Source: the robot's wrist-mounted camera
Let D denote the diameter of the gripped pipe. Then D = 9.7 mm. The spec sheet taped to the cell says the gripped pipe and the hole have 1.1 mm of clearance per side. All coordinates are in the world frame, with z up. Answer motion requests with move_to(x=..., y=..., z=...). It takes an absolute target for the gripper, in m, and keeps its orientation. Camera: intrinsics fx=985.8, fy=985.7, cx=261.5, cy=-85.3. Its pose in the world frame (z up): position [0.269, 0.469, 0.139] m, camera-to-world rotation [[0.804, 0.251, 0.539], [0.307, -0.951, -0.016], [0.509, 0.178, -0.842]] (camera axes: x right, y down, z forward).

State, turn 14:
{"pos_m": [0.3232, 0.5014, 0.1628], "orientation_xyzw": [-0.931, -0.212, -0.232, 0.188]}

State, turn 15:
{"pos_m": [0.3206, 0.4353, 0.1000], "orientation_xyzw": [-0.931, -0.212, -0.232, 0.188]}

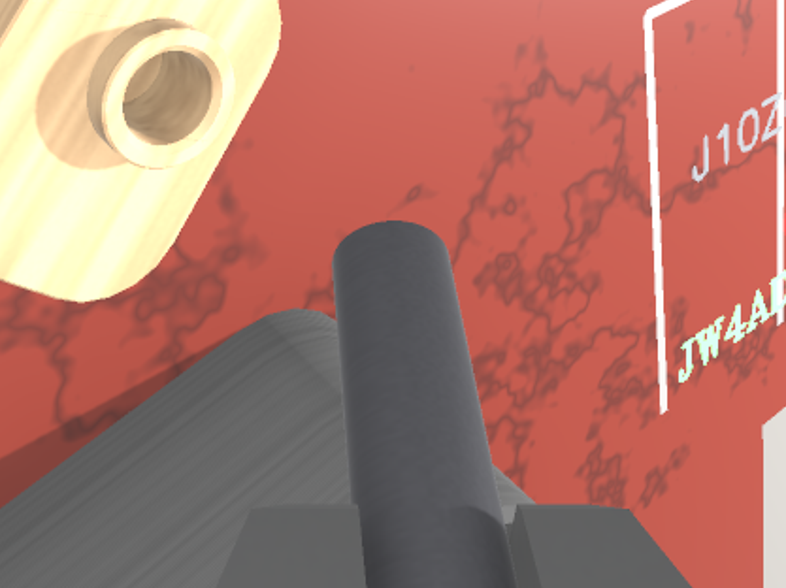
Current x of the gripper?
0.3206 m

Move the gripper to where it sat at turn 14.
move_to(x=0.3232, y=0.5014, z=0.1628)

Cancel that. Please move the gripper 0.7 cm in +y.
move_to(x=0.3206, y=0.4423, z=0.1000)

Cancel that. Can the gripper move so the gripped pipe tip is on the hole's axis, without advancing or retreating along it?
move_to(x=0.3216, y=0.4343, z=0.1000)
